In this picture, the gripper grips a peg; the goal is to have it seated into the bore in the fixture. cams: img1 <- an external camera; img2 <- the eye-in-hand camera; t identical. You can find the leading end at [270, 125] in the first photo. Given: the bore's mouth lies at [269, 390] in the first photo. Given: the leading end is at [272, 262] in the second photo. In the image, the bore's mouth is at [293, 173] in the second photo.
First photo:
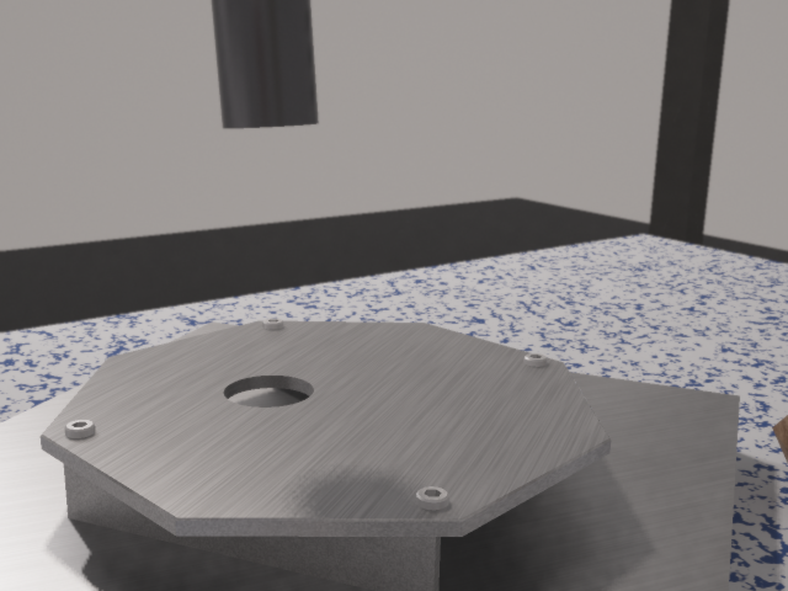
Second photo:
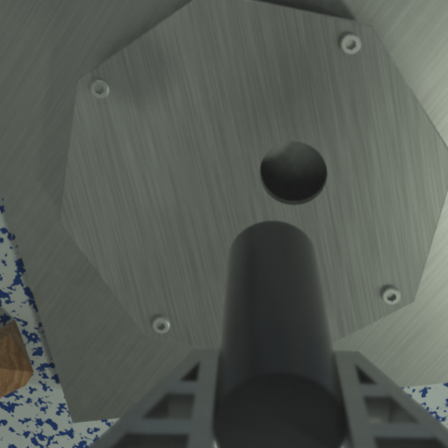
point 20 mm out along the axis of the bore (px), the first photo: [267, 310]
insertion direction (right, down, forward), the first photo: [-0.02, 0.96, 0.27]
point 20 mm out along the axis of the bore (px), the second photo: [290, 197]
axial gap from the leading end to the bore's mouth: 62.8 mm
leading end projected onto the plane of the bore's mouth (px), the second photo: [284, 170]
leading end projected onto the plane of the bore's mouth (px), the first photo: [275, 394]
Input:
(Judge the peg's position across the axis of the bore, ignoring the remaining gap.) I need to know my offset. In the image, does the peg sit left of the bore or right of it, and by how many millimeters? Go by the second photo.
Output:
Left of it, 2.9 mm
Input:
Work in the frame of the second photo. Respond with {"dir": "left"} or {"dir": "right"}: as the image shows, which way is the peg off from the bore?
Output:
{"dir": "left"}
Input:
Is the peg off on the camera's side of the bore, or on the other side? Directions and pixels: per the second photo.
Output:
the camera's side
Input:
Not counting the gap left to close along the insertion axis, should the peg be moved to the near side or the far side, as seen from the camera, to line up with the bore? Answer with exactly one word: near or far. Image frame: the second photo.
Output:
far
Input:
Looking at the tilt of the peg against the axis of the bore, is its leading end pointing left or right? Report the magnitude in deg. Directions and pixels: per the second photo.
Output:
left, 4.7°
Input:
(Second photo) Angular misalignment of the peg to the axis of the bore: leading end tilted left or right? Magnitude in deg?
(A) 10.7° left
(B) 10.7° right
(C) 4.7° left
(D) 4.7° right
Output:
C
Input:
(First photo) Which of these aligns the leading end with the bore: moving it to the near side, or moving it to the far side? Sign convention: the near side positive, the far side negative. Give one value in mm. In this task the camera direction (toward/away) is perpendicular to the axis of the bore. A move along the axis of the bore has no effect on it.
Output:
-2.7
